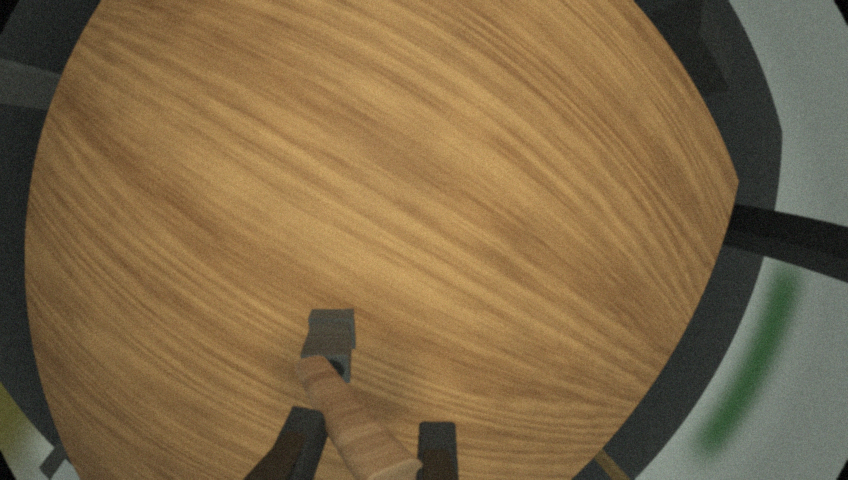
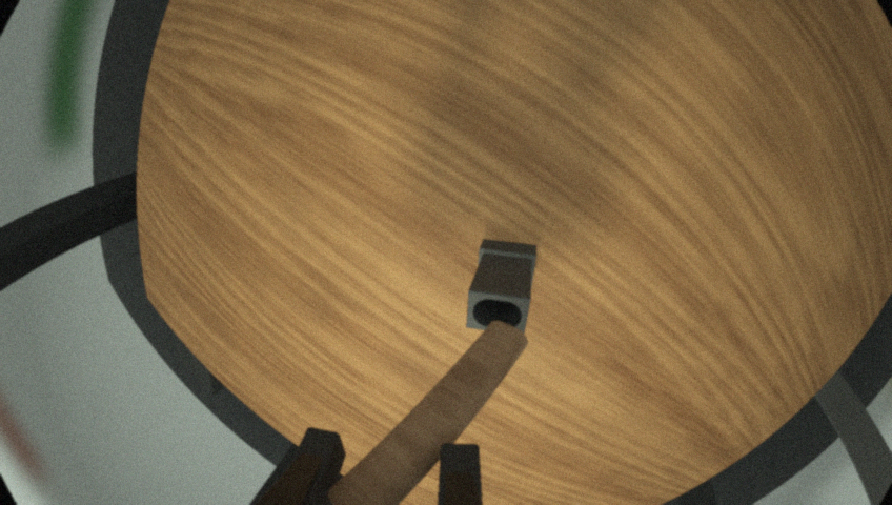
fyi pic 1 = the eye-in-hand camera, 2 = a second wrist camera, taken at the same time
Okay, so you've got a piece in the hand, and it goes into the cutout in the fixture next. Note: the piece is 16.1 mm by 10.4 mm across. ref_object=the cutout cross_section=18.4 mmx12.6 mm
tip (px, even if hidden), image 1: (311, 366)
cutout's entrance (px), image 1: (325, 370)
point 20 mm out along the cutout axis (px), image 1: (321, 397)
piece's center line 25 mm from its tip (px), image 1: (326, 389)
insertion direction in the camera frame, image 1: [-0.20, -0.20, 0.96]
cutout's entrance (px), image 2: (497, 314)
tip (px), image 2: (508, 334)
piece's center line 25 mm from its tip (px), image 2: (470, 382)
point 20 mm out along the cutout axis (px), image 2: (489, 349)
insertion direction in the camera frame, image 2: [0.25, -0.38, 0.89]
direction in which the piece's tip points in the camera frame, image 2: [0.60, -0.47, 0.65]
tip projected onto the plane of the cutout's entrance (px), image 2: (509, 327)
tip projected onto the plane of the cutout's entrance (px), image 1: (313, 361)
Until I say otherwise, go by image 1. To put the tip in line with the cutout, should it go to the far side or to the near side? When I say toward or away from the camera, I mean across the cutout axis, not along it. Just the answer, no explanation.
far side
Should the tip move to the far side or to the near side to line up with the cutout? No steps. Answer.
far side
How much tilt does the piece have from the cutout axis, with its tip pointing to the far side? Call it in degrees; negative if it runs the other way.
18
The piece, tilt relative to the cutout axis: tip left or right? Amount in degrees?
left, 18°
